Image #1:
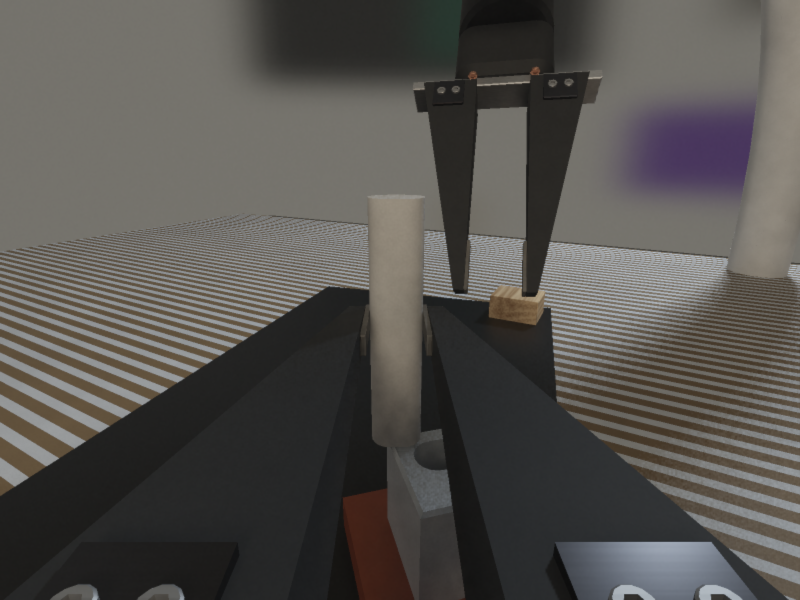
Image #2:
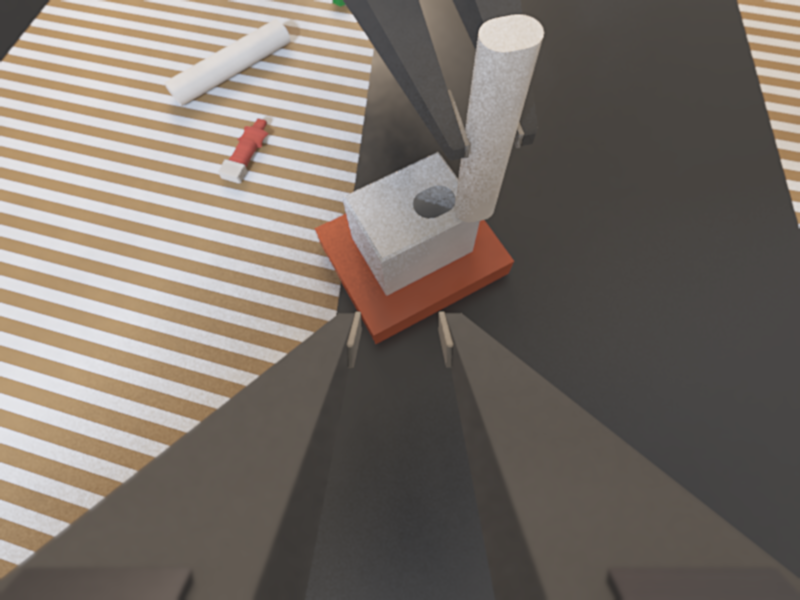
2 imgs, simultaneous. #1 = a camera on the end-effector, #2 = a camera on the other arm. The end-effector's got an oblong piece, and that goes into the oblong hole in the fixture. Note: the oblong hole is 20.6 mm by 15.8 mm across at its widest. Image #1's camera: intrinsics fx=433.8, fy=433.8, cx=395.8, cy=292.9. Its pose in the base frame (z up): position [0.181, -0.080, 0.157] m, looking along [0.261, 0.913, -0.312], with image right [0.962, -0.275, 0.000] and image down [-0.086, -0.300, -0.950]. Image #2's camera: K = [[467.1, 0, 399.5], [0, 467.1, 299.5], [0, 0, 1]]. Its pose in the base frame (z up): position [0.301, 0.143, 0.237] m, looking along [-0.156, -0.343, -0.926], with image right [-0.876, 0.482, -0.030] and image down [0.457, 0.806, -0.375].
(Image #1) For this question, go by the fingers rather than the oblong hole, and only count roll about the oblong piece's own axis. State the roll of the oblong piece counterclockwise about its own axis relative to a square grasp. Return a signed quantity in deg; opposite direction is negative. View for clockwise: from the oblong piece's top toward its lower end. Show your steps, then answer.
Across its lower end, its midline runs from [372, 435] to [419, 435]
Square in the fingers, that would run from [372, 435] to [419, 435]
So it's rolled about 0°
Answer: 0
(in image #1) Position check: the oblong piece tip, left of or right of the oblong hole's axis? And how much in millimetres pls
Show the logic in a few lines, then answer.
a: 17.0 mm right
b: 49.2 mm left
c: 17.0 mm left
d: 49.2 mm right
Lower end at [396, 435], oblong hole at [442, 453]
Gap along the axis ≈ 1.2 mm
Pushed straight in, it lands at [396, 438]
Its miss has a component of 46.2 px left
Scale that way ≈ 2.72 px/mm
Offset = 46.2 / 2.72 = 17.0 mm
Answer: c
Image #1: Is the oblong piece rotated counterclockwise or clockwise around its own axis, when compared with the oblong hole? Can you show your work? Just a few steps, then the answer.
Across its lower end, its midline runs from [372, 435] to [419, 435]
Matched to the oblong hole, that would run from [373, 439] to [418, 431]
So it's rolled about 16° clockwise
Answer: Clockwise
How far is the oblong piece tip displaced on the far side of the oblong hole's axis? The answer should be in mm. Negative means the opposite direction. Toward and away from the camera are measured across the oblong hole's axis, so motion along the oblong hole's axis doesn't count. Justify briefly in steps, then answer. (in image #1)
Image #1: lower end at [396, 435], oblong hole at [442, 453]
Image #2: lower end at [474, 208], oblong hole at [434, 201]
Let g be the gap along the axis, d the offset away from image #1's camera, and s the offset to the right in image #1
s ≈ -17.0 mm
In image #1 it looks 5.0 mm out along the axis: 0.79 g + 0.62 d + 0.04 s = 5.0
In image #2 it looks -2.1 mm out along the axis: 0.56 g - 0.8 d - 0.2 s = -2.1
Solving: g = 1.2 mm, d = 7.7 mm
Answer: 7.7
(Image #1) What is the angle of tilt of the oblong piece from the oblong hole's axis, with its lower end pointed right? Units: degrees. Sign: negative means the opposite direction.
0
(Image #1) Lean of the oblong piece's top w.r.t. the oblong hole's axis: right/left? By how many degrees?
0°
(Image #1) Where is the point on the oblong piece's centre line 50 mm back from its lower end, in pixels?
[396, 311]
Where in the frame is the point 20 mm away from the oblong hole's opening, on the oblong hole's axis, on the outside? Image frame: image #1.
[444, 405]
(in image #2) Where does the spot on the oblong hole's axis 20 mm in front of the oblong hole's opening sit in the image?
[436, 174]
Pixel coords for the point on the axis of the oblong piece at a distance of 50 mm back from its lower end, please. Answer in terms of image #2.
[490, 130]
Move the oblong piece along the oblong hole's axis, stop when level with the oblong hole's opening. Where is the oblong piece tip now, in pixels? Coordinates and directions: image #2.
[473, 210]
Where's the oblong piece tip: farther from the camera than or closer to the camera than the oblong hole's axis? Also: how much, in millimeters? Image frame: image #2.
Closer, 1.9 mm
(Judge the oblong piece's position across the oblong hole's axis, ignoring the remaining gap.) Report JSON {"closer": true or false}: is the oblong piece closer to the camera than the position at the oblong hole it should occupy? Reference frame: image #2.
{"closer": true}
